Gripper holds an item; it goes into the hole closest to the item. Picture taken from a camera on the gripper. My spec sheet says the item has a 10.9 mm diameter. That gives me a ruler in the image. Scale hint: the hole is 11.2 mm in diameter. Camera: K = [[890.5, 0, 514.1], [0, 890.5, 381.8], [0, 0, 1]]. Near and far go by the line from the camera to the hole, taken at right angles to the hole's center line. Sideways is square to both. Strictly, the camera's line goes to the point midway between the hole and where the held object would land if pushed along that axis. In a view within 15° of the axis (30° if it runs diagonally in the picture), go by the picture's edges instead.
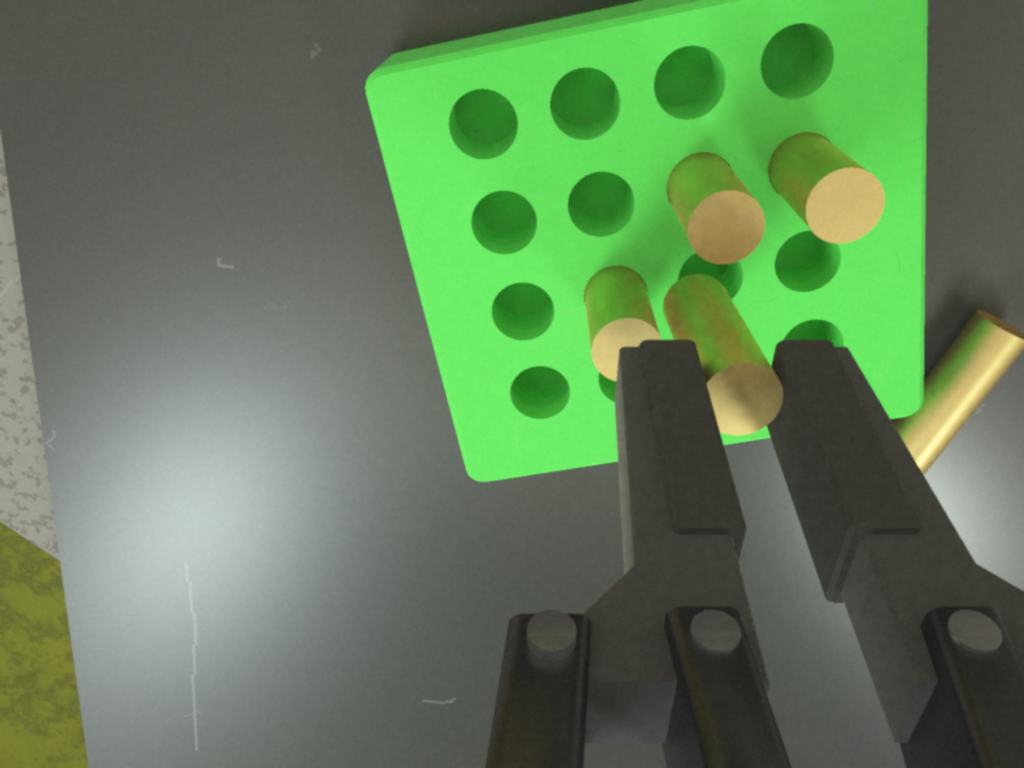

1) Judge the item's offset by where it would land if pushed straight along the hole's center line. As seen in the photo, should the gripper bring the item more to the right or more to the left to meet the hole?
It should bring it more to the right.

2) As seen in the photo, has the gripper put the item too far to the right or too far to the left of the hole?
It has put it too far to the left.

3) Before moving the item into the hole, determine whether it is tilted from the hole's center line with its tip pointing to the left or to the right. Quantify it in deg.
left, 1 deg

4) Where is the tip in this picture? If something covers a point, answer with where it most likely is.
(695, 304)

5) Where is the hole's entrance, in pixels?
(710, 278)

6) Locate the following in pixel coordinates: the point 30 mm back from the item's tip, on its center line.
(735, 386)

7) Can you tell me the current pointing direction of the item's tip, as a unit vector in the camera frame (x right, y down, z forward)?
[0.00, -0.45, 0.89]

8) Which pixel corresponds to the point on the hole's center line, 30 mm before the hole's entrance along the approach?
(746, 353)

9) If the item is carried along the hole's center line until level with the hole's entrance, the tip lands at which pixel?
(688, 288)

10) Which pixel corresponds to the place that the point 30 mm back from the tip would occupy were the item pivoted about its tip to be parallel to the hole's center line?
(729, 388)

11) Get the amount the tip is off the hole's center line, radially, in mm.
4 mm
